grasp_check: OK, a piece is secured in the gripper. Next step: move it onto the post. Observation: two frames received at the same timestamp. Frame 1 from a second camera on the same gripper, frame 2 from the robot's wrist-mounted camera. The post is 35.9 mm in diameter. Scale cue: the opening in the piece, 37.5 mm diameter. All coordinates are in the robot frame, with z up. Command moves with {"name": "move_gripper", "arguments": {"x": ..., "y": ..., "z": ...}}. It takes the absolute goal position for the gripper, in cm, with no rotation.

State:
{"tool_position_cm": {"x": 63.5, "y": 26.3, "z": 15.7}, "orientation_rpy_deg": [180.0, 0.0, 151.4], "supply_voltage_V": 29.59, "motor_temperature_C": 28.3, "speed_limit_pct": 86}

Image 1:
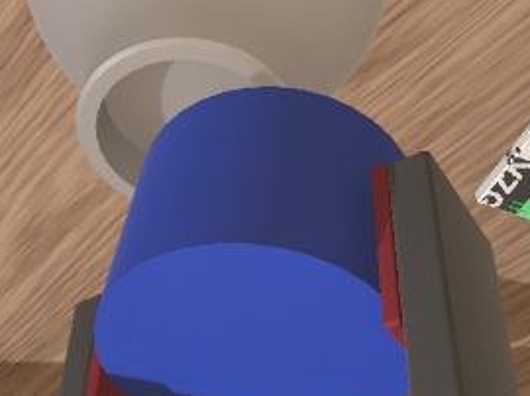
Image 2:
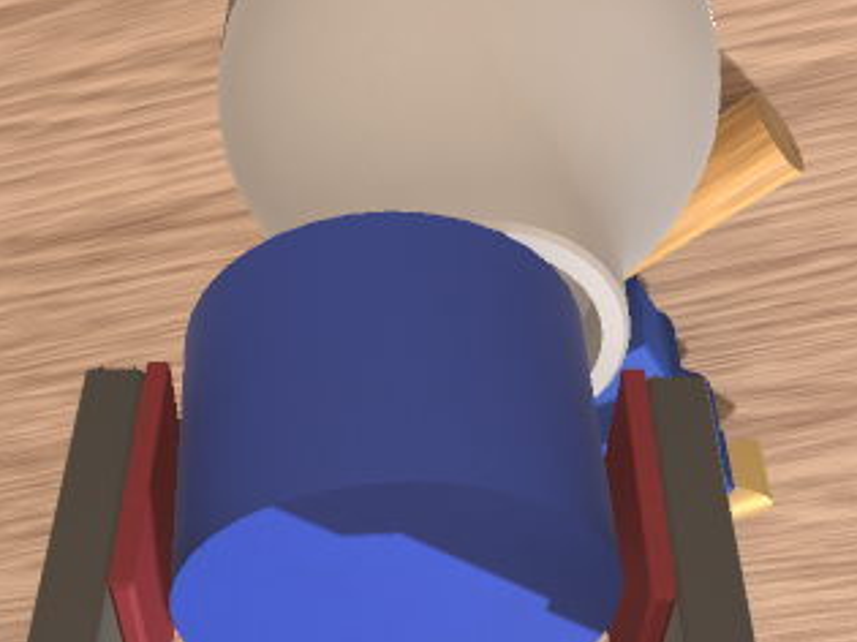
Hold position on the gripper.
{"name": "move_gripper", "arguments": {"x": 63.5, "y": 26.3, "z": 15.7}}

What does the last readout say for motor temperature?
28.3 C

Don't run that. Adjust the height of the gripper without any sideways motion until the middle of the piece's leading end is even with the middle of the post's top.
{"name": "move_gripper", "arguments": {"x": 63.5, "y": 26.3, "z": 14.5}}
